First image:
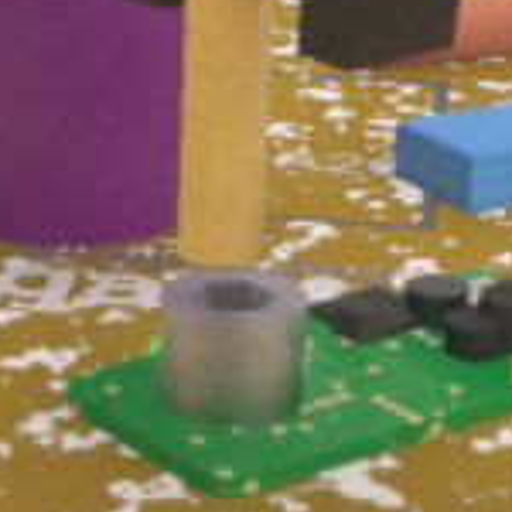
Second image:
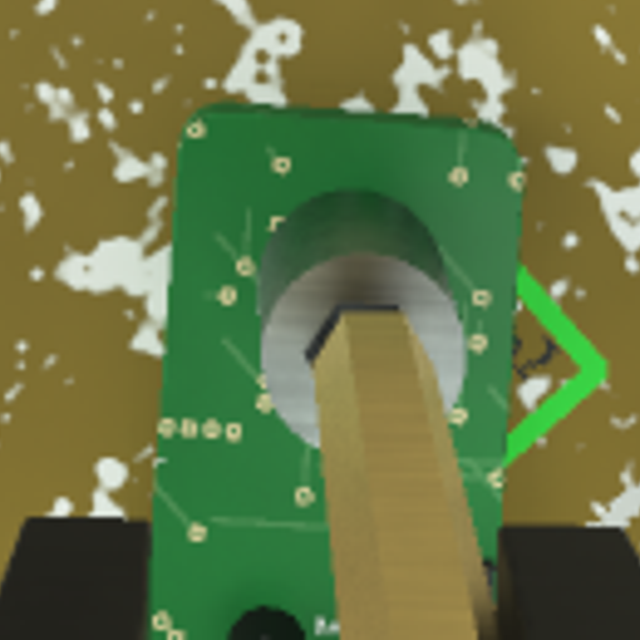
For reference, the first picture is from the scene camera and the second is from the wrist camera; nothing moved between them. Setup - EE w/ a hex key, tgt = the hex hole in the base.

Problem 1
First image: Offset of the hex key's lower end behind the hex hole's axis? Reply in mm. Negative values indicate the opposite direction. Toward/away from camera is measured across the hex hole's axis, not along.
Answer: -1

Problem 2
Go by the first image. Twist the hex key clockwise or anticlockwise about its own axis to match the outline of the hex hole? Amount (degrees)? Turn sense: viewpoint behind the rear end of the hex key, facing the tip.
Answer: clockwise, 3°

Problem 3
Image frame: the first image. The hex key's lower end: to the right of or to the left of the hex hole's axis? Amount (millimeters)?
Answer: left, 2 mm
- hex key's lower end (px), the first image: x=219, y=257
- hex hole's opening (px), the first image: x=234, y=295
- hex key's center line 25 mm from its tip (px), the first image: x=229, y=22
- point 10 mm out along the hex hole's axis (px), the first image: x=238, y=205
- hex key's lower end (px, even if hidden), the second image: x=372, y=362
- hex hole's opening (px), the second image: x=363, y=356
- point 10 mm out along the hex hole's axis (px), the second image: x=376, y=434
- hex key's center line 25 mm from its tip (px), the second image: x=414, y=601
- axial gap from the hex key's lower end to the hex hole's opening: 5 mm
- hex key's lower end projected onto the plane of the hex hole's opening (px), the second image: x=366, y=329
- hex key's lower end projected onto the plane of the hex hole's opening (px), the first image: x=218, y=299

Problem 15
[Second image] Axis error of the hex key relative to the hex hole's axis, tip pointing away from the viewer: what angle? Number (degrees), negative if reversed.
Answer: 0
